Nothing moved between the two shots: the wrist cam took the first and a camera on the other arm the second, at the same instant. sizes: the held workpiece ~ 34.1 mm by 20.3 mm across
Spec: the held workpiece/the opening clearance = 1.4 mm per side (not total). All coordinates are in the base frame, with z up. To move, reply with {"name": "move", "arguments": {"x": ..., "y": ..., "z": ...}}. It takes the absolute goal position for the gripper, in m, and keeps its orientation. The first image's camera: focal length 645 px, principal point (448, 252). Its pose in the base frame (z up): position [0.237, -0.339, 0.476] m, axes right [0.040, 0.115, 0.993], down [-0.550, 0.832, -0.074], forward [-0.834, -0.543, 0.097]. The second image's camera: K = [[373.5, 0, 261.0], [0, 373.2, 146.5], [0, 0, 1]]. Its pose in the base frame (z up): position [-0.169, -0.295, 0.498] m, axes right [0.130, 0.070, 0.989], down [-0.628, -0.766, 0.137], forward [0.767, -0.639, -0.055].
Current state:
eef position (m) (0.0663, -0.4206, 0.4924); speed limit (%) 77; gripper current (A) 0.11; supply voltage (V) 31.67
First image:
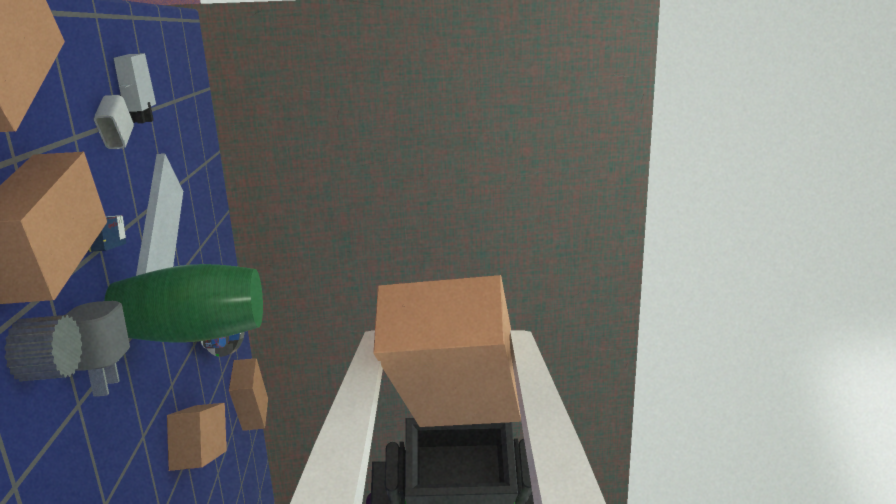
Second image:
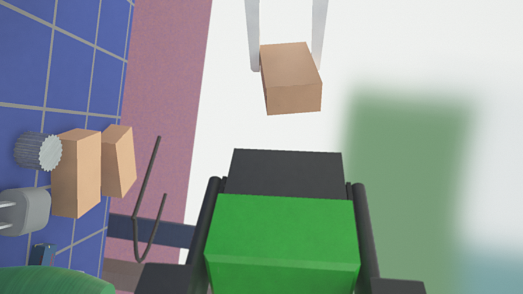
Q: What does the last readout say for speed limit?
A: 77%
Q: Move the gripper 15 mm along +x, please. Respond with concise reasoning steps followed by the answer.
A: Now at (0.0663, -0.4206, 0.4924)
Move by (0.0150, 0.0000, 0.0000)
x: 0.0663 + 0.0150 = 0.0813
y: -0.4206 + 0.0000 = -0.4206
z: 0.4924 + 0.0000 = 0.4924
Answer: {"name": "move", "arguments": {"x": 0.0813, "y": -0.4206, "z": 0.4924}}
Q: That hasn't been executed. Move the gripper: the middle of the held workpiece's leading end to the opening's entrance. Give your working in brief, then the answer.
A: Now at (0.0663, -0.4206, 0.4924)
Move by (-0.0685, 0.0005, 0.0005)
x: 0.0663 - 0.0685 = -0.0022
y: -0.4206 + 0.0005 = -0.4201
z: 0.4924 + 0.0005 = 0.4929
Answer: {"name": "move", "arguments": {"x": -0.0022, "y": -0.4201, "z": 0.4929}}
